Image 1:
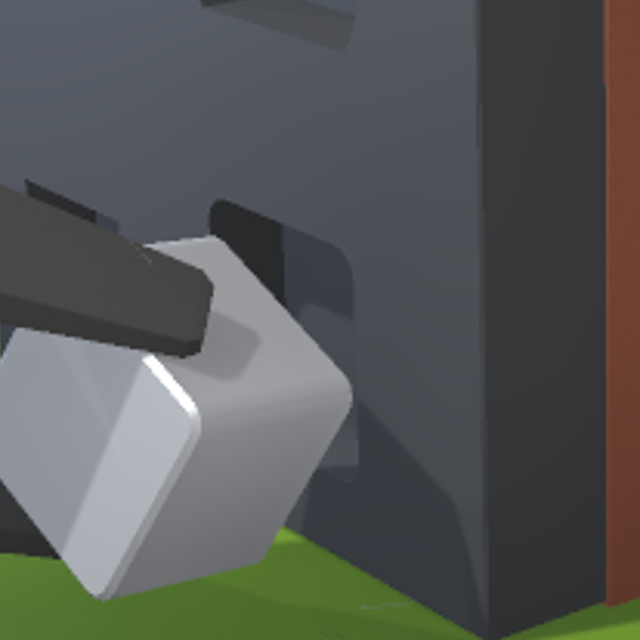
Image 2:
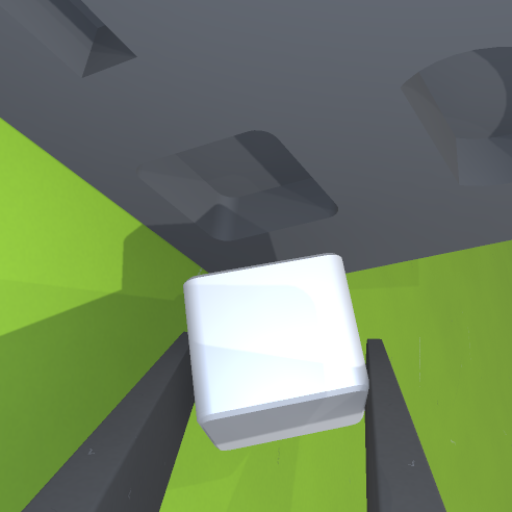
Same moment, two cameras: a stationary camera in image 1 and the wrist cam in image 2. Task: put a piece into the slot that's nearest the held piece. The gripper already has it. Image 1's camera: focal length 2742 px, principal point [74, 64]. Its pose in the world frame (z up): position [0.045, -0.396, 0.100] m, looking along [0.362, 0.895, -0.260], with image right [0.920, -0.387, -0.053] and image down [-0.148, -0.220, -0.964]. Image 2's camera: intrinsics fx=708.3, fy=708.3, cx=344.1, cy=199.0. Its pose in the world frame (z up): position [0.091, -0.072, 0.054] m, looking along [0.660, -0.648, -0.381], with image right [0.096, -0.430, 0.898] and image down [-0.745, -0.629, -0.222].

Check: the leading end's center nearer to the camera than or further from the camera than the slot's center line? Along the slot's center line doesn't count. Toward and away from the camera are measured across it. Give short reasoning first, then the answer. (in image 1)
Image 1: leading end at [235, 398], slot at [281, 338]
Image 2: leading end at [267, 292], slot at [240, 192]
Let g be the gap along the axis, d the offset away from image 1's camera, and s the offset downward in image 1
s ≈ 4.9 mm
In image 1 it looks 6.3 mm out along the axis: 0.85 g + 0.53 d - 0.01 s = 6.3
In image 2 it looks 6.9 mm across the axis (right is positive): -0.89 d - 0.46 s = 6.9
Solving: g = 13.9 mm, d = -10.3 mm
So: nearer

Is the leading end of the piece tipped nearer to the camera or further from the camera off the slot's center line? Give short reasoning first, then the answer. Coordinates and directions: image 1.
Leading end at [235, 398]
20 mm back along its center line: [93, 425]
If it were straight, that would be at [71, 446]
The difference has a component of 22.1 px nearer to the camera
At about 4.69 px/mm, that's 22.1 / 4.69 = 4.7 mm
Its back end leans asin(4.7 / 20) = 14° that way, so its leading end points further from the camera
So: further

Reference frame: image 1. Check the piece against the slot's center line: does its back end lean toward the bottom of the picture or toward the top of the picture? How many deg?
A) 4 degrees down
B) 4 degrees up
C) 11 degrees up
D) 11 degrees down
B

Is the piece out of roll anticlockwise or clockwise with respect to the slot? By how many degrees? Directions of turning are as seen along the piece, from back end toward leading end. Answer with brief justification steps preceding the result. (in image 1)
Across its leading end, its midline runs from [168, 321] to [306, 479]
Matched to the slot, that would run from [155, 369] to [321, 430]
So it's rolled about 27° clockwise
So: clockwise, 27 degrees

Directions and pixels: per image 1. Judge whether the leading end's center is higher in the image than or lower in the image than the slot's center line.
lower

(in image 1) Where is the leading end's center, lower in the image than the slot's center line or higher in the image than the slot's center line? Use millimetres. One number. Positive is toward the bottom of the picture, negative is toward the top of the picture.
4.9
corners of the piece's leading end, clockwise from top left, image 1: [214, 234], [357, 391], [256, 564], [124, 405]
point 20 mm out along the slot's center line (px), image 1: [127, 381]
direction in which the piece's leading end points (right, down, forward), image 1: [0.74, -0.05, 0.67]
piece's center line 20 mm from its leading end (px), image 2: [286, 407]
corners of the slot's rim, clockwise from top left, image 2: [127, 168], [266, 125], [344, 213], [220, 243]
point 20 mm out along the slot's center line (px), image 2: [226, 297]
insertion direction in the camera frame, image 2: [0.03, -0.83, 0.56]
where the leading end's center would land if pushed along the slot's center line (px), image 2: [274, 223]
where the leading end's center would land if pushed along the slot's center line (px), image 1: [343, 367]

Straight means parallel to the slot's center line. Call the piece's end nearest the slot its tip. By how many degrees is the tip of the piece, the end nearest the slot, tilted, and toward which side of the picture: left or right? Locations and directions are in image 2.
14° to the left
